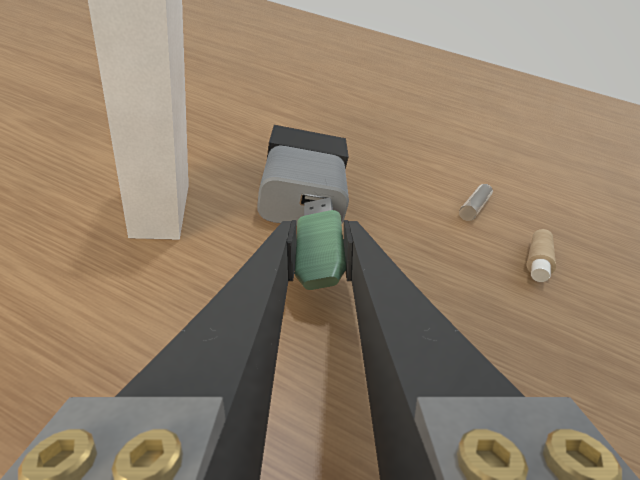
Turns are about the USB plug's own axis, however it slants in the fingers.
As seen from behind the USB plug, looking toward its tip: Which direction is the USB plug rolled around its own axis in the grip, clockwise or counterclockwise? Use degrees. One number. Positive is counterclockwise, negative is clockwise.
13

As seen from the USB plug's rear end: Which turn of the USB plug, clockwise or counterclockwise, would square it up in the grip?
Clockwise
